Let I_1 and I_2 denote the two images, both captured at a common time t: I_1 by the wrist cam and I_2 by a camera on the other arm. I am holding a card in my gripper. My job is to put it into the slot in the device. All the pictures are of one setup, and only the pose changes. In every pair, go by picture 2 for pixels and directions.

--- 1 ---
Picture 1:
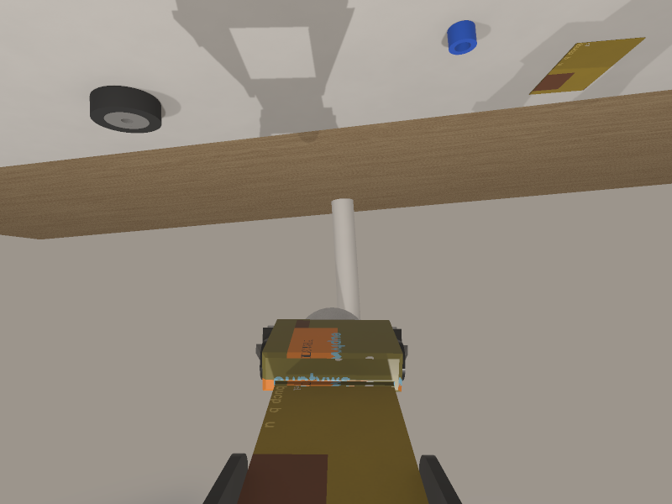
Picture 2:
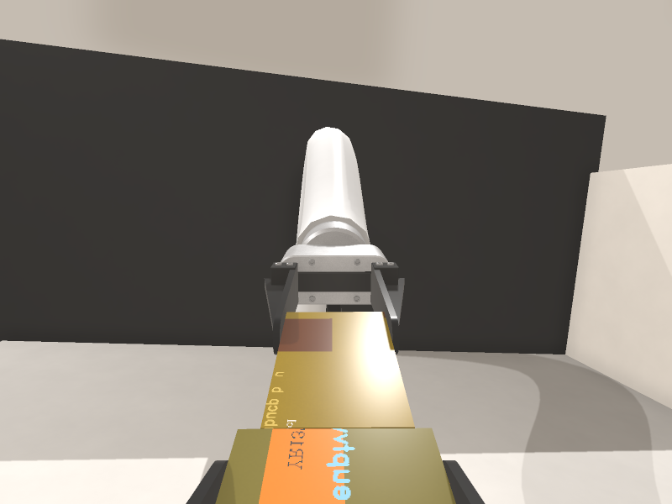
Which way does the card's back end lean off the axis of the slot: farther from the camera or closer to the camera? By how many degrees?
0 degrees
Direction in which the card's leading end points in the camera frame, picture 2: [0.01, 0.33, -0.94]
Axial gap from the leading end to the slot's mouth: 3.1 mm

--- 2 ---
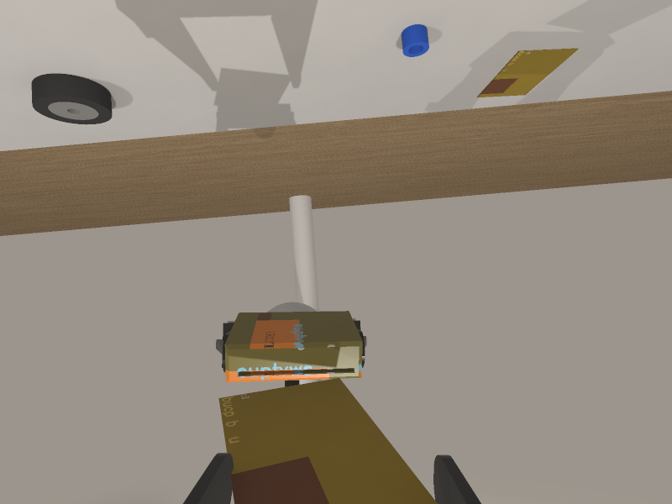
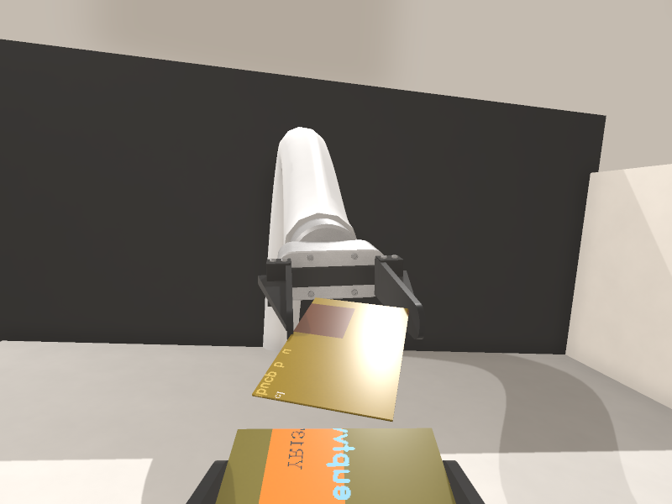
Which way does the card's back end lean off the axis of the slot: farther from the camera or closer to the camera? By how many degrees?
1 degree closer
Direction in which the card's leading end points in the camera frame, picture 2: [-0.24, 0.33, -0.91]
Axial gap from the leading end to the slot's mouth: 11.9 mm
